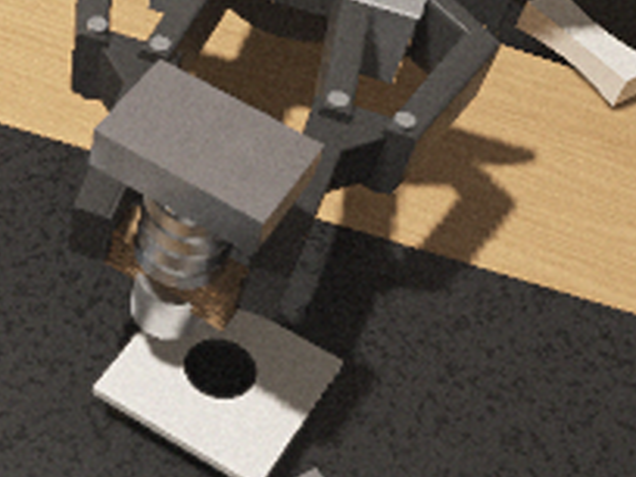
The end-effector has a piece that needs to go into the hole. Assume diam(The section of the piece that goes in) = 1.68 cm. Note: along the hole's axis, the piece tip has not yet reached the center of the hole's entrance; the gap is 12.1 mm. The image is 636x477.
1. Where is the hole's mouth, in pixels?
[220, 368]

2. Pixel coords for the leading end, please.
[166, 309]

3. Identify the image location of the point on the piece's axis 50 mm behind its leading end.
[203, 161]

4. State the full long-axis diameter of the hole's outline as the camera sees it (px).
75 px

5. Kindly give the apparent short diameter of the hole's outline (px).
60 px

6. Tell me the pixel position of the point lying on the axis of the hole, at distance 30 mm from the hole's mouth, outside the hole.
[244, 288]

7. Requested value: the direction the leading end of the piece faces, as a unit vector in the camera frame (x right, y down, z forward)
[-0.06, 0.55, 0.84]

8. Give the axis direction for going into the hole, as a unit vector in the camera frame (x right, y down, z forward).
[-0.06, 0.58, 0.81]

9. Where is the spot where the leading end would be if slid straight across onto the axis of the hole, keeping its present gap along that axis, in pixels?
[229, 337]

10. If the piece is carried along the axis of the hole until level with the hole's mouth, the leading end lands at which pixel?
[159, 340]

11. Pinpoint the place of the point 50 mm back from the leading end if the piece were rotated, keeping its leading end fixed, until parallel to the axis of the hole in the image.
[202, 152]

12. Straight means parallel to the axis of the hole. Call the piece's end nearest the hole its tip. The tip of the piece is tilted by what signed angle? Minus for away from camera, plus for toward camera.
-2.5°

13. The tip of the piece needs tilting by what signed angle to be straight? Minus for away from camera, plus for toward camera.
+2.5°

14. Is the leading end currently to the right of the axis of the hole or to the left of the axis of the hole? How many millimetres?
left, 15.2 mm

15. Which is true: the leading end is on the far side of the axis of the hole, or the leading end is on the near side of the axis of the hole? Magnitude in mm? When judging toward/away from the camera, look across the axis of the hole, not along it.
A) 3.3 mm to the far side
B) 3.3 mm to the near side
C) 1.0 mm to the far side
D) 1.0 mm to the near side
A

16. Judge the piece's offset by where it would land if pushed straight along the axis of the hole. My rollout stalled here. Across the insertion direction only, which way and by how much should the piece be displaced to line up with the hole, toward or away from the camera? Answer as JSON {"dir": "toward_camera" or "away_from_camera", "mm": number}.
{"dir": "toward_camera", "mm": 3.3}
